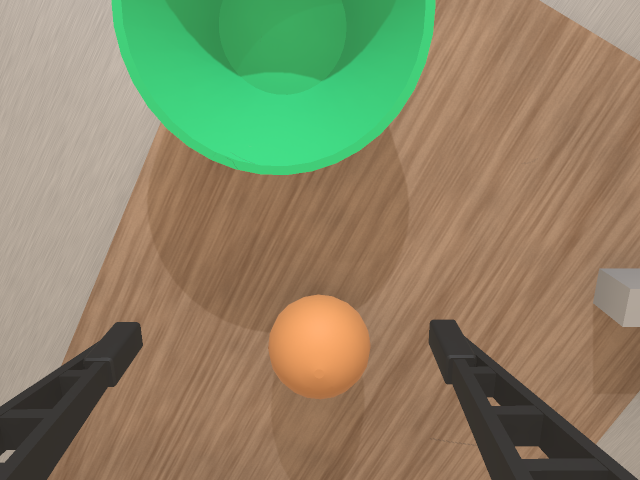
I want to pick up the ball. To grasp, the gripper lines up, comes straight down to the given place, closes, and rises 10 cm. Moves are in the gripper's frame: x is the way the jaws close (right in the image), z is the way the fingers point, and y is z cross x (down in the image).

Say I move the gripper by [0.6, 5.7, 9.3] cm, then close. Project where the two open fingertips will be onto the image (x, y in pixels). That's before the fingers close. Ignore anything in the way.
[236, 347] and [394, 346]

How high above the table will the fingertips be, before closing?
3.0 cm

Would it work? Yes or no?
Yes

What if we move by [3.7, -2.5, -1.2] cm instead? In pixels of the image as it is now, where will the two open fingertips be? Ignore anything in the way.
[275, 260] and [612, 257]

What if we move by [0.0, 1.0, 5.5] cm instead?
[196, 288] and [396, 286]

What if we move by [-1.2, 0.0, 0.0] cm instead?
[96, 334] and [382, 332]
